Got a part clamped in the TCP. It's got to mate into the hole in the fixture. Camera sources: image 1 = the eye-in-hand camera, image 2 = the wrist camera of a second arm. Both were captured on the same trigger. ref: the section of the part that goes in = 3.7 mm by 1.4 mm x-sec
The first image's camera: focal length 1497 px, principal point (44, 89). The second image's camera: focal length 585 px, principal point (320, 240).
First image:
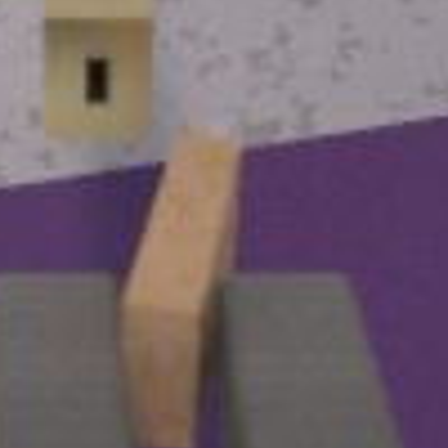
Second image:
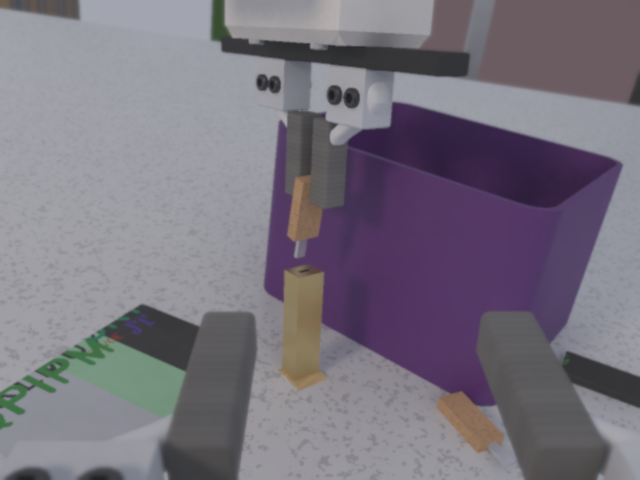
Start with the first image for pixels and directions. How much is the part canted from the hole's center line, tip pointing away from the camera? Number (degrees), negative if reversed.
4

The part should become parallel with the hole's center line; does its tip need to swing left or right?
Left

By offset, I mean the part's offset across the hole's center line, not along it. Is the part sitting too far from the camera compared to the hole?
Yes

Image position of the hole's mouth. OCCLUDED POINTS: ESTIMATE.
(97, 81)

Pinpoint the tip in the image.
(220, 141)

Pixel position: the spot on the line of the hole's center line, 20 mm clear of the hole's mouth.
(106, 216)

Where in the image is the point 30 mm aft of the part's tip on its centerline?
(163, 358)

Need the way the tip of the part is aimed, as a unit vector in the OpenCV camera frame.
[0.22, -0.42, 0.88]

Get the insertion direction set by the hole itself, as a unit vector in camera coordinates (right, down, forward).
[0.00, -0.46, 0.89]

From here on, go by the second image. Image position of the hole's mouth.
(304, 270)

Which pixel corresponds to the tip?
(299, 256)

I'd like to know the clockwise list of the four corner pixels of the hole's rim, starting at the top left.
(298, 271), (307, 269), (310, 270), (301, 272)

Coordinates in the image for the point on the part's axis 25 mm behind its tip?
(309, 196)

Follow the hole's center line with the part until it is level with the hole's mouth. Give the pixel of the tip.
(299, 259)

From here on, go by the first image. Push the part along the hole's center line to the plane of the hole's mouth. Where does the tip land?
(219, 134)

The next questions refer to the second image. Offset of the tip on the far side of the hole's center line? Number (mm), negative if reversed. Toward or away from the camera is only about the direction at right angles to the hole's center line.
10.9

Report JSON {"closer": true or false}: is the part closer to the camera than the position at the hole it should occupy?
{"closer": false}

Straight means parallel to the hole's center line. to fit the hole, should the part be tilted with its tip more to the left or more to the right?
right

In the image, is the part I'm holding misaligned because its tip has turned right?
No
